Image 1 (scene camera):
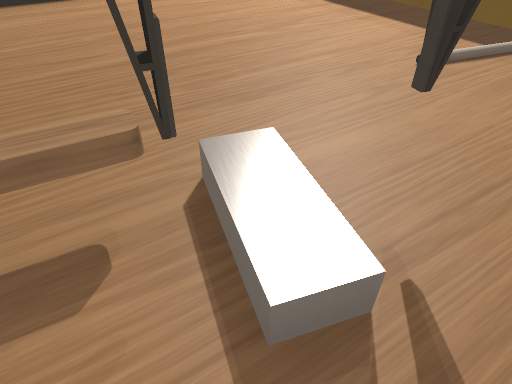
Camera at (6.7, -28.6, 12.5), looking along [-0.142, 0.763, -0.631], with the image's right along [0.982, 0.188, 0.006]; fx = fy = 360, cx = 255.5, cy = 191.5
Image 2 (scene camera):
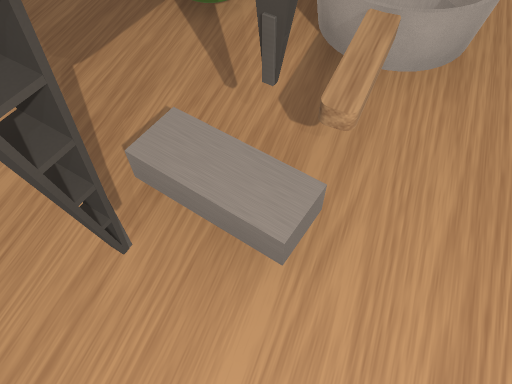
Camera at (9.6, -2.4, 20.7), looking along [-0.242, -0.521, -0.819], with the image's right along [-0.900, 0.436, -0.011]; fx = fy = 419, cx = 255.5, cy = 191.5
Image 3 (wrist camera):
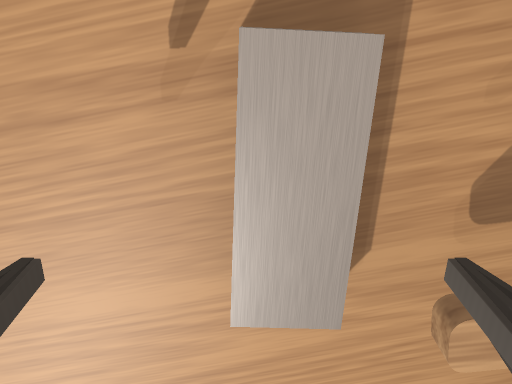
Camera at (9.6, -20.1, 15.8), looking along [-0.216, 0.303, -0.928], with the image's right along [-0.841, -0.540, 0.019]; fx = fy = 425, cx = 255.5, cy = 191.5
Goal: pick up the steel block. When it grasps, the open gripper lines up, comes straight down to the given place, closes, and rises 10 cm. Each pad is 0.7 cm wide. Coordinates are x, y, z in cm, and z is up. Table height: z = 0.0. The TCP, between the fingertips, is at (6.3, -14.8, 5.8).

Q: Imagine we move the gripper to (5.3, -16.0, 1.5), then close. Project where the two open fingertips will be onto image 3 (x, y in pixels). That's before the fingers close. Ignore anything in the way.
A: (134, 191) and (434, 192)

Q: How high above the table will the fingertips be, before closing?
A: 1.5 cm

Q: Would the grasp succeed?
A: Yes.

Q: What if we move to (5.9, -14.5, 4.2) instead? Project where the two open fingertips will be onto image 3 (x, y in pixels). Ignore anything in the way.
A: (75, 255) and (424, 255)

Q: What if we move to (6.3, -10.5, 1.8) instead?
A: (46, 295) and (325, 294)
